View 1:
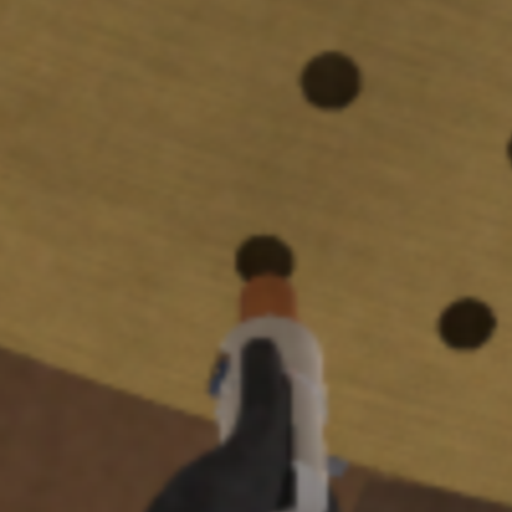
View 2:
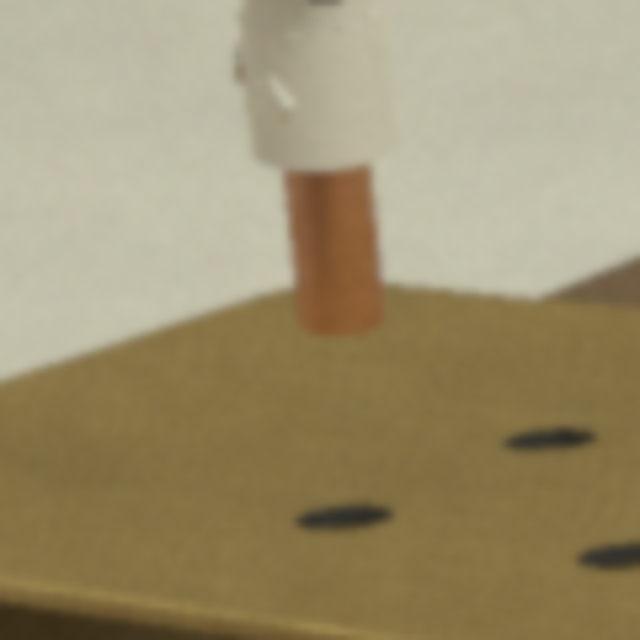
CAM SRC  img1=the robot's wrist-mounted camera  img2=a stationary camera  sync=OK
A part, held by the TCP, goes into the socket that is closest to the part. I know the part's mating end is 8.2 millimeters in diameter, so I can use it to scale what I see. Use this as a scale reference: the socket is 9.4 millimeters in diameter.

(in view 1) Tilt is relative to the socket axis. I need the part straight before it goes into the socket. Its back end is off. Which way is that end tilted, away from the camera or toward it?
Away from the camera.

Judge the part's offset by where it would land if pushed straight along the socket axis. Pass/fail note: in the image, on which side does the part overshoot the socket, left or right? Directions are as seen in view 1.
Right

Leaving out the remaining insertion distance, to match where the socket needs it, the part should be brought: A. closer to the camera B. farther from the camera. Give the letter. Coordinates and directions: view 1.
B

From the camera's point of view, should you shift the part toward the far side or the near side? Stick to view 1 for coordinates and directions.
The far side

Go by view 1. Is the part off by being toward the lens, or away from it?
Toward the lens, 1 mm.
